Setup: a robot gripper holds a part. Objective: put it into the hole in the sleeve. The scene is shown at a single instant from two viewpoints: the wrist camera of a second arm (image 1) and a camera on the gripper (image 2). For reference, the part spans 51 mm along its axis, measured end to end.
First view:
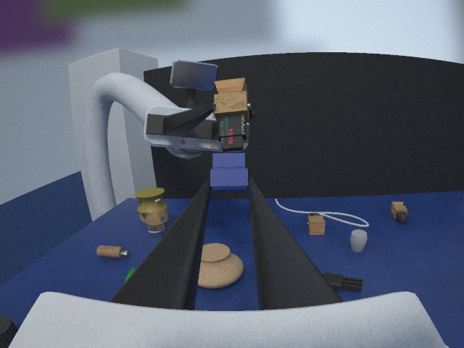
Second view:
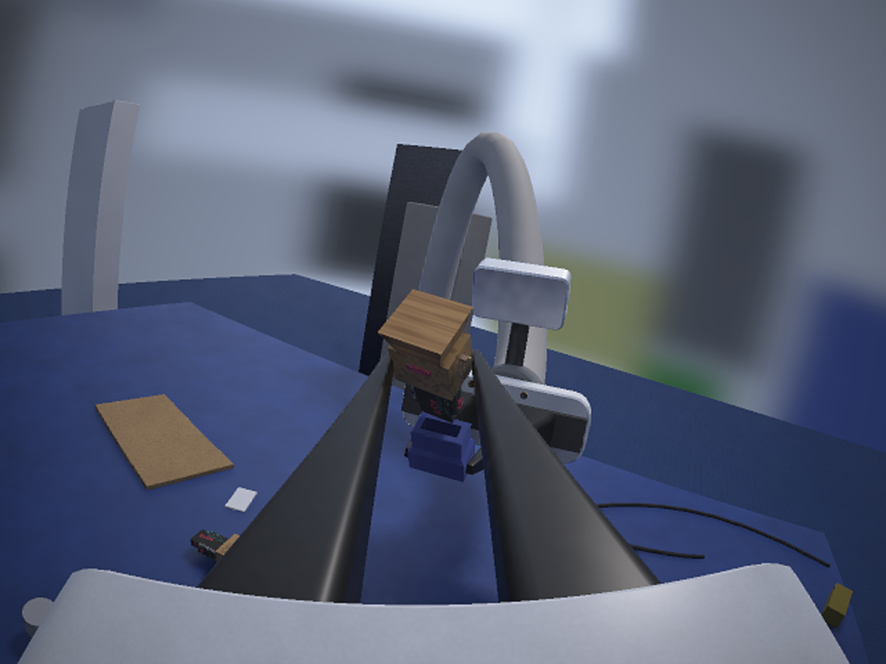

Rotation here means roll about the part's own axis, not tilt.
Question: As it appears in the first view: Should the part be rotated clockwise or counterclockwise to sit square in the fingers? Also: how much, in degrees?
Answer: clockwise, 29°
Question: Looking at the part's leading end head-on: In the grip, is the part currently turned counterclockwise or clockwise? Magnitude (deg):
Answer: counterclockwise, 29°
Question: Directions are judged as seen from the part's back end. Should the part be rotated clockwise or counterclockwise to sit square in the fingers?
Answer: counterclockwise
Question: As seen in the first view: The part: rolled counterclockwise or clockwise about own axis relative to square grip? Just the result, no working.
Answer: counterclockwise
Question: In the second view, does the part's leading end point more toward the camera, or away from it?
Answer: away
